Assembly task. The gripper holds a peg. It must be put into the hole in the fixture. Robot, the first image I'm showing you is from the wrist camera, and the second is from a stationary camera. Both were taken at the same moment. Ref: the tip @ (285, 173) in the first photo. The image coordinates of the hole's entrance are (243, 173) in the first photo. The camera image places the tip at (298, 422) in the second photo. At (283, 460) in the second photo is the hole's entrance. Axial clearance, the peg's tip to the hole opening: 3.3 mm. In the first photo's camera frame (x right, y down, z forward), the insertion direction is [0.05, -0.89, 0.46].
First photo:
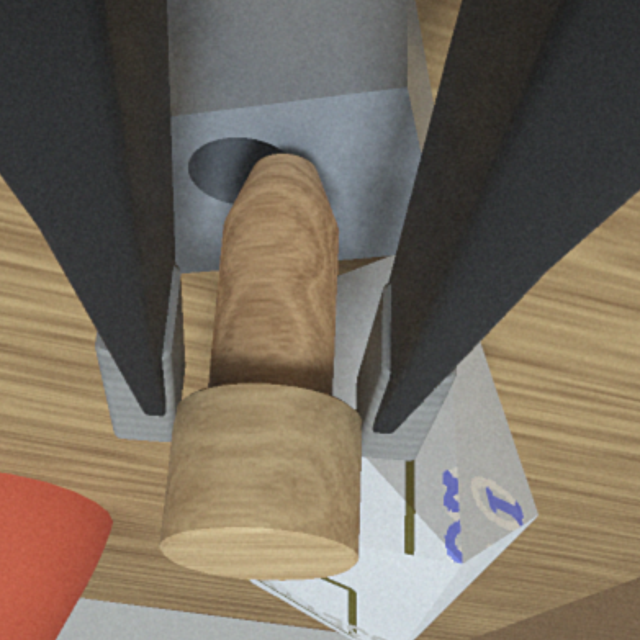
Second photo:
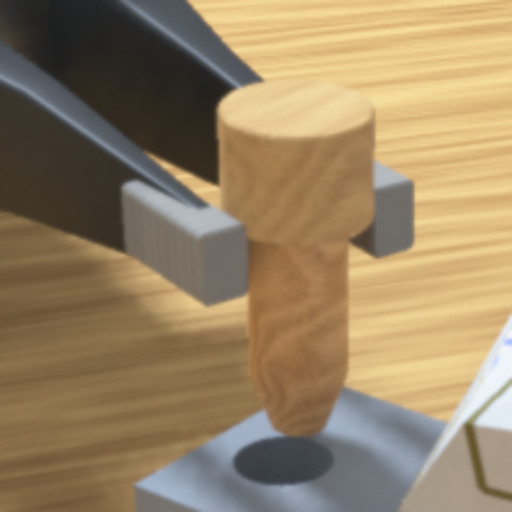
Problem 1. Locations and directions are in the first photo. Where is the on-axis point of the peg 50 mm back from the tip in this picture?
(264, 476)
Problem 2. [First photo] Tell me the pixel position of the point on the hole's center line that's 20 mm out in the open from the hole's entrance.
(233, 277)
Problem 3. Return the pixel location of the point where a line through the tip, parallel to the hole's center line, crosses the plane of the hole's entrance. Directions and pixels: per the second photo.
(299, 438)
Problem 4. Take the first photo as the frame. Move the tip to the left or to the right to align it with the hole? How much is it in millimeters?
left, 6.7 mm
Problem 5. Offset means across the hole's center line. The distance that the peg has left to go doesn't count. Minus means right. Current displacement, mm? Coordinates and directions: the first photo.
-6.7 mm
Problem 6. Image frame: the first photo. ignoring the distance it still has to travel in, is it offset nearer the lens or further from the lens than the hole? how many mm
nearer the lens, 5.3 mm
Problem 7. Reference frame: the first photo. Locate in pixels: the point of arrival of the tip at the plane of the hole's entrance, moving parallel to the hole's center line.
(286, 156)
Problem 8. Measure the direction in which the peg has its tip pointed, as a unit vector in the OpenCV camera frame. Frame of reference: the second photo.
[-0.06, 0.87, 0.50]
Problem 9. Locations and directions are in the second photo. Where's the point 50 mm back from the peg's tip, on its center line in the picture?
(297, 169)
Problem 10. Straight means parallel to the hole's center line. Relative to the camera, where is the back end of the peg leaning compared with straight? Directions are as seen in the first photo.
Away from the camera
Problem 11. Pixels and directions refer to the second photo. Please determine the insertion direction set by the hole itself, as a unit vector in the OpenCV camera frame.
[-0.03, 0.88, 0.48]
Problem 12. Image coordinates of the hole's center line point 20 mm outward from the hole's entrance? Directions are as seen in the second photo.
(280, 361)
